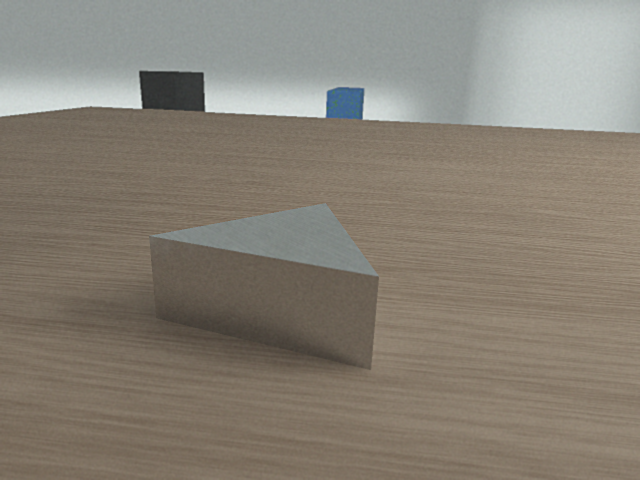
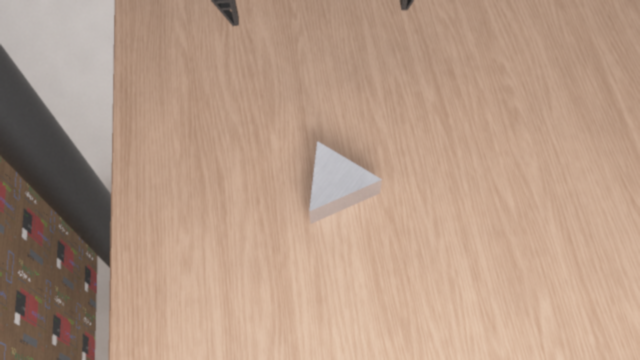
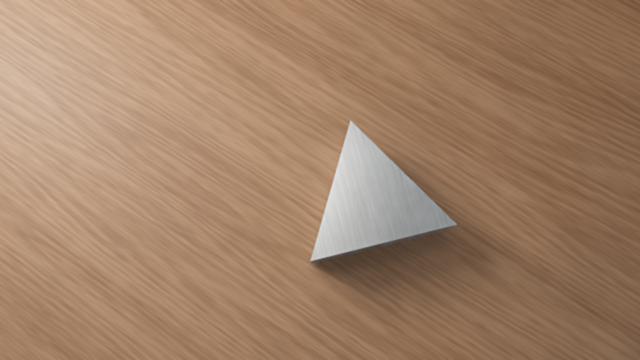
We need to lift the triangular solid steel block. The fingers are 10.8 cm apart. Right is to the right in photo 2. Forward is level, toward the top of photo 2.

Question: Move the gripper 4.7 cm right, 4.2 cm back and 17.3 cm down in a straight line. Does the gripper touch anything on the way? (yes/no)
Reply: no
